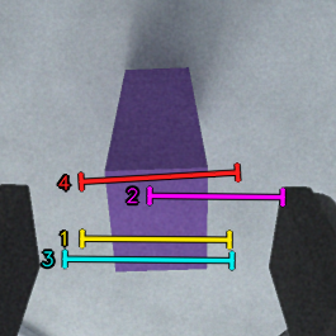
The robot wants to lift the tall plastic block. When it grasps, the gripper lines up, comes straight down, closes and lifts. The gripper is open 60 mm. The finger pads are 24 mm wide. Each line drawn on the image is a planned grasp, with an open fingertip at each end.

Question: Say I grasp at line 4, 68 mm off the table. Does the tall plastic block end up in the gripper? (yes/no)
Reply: yes
